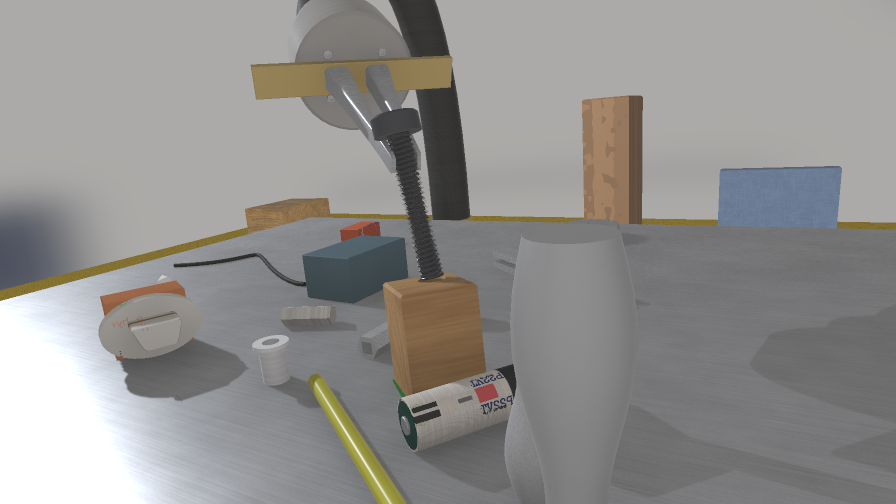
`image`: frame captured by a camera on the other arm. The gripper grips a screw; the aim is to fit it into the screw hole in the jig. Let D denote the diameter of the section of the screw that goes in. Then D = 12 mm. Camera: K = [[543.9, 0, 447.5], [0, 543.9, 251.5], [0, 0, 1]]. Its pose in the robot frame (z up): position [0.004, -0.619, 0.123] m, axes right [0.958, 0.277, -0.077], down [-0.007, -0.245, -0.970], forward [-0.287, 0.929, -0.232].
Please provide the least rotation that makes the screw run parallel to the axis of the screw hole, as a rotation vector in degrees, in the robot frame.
[1, 8, -1]
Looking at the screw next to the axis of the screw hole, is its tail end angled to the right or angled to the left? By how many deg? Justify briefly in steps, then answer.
Tip at (432, 277)
50 mm back along its center line: (407, 173)
If it were straight, that would be at (420, 171)
The difference has a component of 12.8 px to the left
At about 2.16 px/mm, that's 12.8 / 2.16 = 5.9 mm
Its tail end leans asin(5.9 / 50) = 7° that way, so its tip points to the right
=> left, 7°
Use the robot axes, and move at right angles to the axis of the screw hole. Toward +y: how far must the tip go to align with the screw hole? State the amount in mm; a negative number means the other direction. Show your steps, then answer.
Move to the right ≈ 0.0 mm, along [0.94, 0.33, 0.03]
Move further from the camera ≈ 0.0 mm, along [-0.33, 0.94, -0.10]
y: 0.0 × 0.33 + 0.0 × 0.94 = 0.0 mm
=> 0.0
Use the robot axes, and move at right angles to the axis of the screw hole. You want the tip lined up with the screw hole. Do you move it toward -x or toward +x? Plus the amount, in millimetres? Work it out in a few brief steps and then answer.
Move to the right ≈ 0.0 mm, along [0.94, 0.33, 0.03]
Move further from the camera ≈ 0.0 mm, along [-0.33, 0.94, -0.10]
x: 0.0 × 0.94 + 0.0 × -0.33 = 0.0 mm
=> 0.0 mm
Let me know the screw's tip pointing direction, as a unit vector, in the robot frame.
[0.19, -0.10, -0.98]
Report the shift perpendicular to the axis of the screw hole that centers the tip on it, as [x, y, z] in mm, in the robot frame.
[0.0, 0.0, 0.0]
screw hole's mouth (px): (432, 279)
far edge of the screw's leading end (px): (432, 276)
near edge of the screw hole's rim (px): (433, 281)
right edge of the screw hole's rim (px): (445, 277)
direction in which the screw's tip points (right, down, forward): [0.23, 0.97, 0.08]
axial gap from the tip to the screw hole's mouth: 0.9 mm
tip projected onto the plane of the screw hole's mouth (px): (432, 279)
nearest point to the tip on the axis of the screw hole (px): (432, 277)
